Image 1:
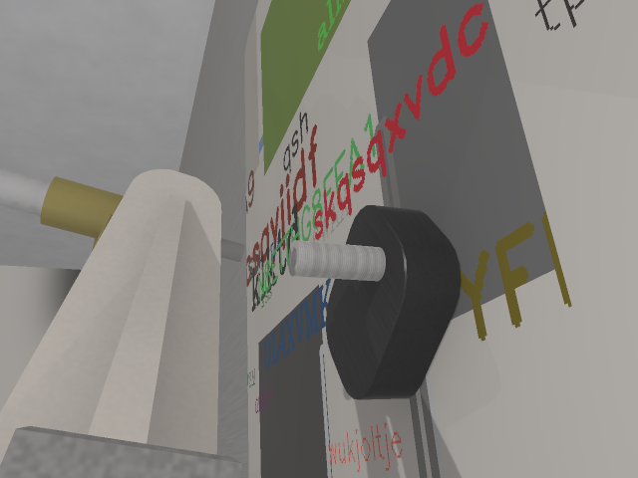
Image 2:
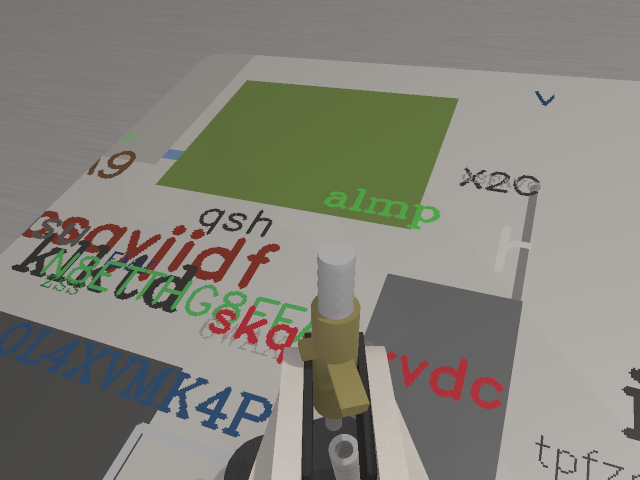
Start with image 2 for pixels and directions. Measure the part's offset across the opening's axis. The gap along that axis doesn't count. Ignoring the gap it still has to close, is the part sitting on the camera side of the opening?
No
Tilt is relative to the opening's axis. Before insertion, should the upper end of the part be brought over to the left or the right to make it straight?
left
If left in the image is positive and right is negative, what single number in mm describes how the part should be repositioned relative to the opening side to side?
-1 mm
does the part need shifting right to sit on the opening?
yes
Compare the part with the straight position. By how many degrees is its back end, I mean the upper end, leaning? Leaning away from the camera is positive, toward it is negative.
+8°
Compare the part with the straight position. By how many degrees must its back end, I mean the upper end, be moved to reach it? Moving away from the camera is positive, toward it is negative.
-8°
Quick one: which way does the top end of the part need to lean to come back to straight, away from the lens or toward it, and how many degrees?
Toward the lens, 8°
